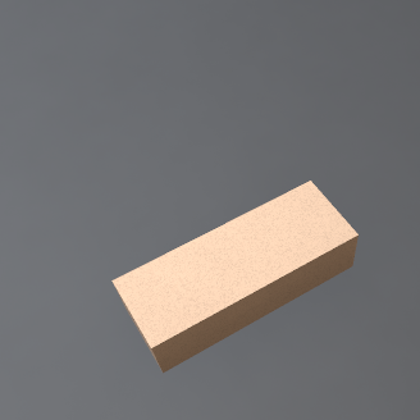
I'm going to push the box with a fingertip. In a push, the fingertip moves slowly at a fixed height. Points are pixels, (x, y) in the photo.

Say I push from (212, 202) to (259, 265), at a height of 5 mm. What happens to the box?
It slides, and turns clockwise by about 25° (seen from above).
